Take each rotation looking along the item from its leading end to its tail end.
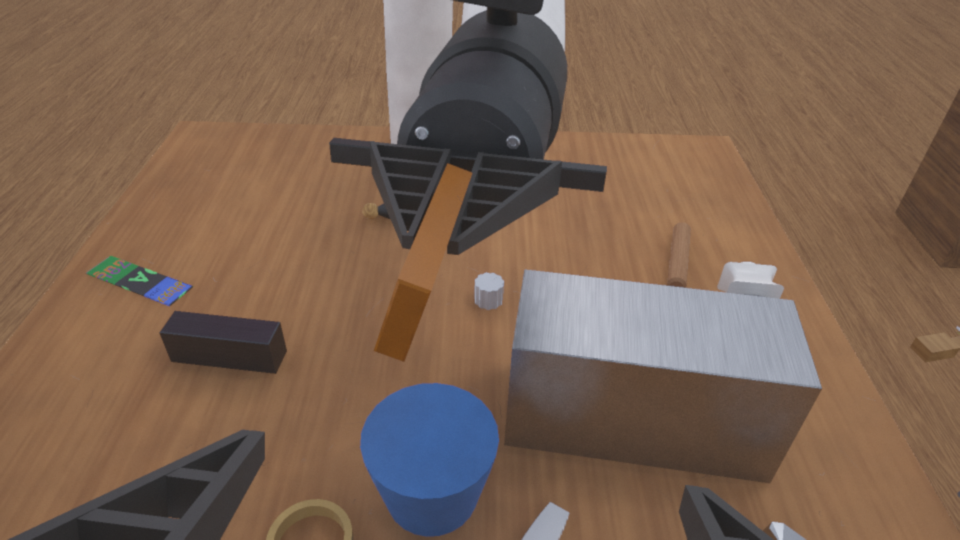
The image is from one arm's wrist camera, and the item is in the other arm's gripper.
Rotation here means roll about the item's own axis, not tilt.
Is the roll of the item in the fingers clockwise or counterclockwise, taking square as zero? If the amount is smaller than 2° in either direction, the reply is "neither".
clockwise
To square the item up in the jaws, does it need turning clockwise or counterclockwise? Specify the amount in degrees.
counterclockwise, 17°
